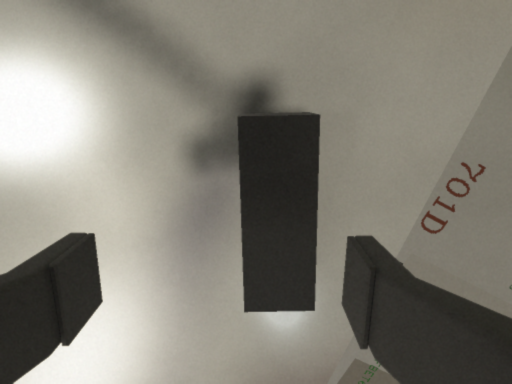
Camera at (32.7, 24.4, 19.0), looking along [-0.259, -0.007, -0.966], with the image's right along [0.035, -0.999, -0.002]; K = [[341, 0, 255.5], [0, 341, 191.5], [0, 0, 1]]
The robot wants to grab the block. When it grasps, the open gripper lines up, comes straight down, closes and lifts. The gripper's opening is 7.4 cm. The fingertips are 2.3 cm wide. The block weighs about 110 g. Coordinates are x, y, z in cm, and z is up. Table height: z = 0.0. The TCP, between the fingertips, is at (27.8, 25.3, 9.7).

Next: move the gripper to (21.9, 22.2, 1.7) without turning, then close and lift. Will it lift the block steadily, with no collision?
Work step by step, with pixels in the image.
Open fingertips: (223, 296) and (352, 297)
Their height above the table: 1.7 cm
Way in: clear.
The fingers overlap it by 1.7 cm from their tips.
Width at the pads: 3.7 cm
Once gripped, the pads press on it head-on.
Weight: about 110 g
Center of mass: (277, 210), 4.8 cm horizontally from the middle of where it's gripped
The pads can hold that.
Answer: Yes.
